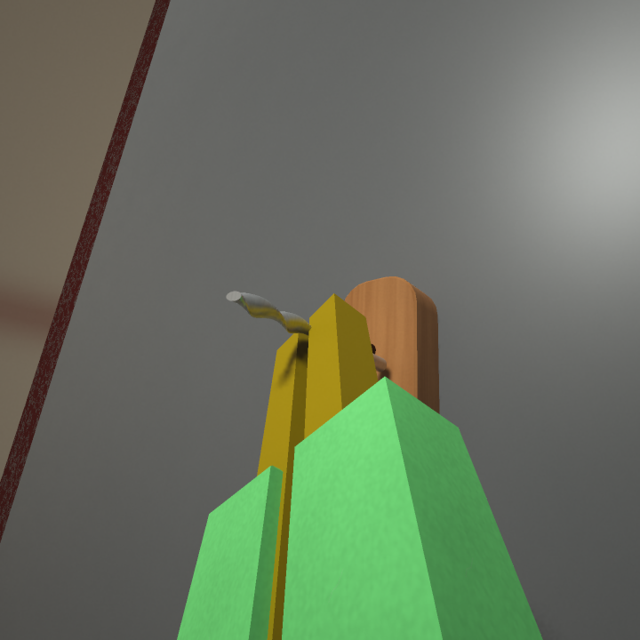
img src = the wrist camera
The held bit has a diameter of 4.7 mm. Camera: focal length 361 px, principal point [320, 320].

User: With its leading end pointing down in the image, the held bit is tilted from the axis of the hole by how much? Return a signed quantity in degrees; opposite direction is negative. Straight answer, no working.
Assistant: 4
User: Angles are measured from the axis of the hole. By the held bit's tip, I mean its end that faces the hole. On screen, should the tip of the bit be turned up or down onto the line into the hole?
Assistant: up
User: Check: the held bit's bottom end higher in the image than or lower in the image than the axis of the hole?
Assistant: Lower
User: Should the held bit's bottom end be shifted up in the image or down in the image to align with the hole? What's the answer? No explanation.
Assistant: Up
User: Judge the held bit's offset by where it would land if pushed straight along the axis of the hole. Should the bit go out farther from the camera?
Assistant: Yes
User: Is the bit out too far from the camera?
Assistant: No
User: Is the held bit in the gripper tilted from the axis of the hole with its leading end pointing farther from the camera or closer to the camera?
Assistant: Farther
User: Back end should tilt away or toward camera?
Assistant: away
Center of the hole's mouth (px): [369, 350]
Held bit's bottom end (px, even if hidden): [380, 365]
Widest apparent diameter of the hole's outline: 15 px
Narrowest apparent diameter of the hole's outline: 12 px
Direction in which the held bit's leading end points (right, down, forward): [0.58, 0.31, 0.75]
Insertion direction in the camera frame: [0.65, 0.25, 0.72]
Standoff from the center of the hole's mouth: 3.4 mm
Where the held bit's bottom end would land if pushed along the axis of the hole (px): [386, 366]
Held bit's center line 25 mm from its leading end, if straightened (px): [333, 350]
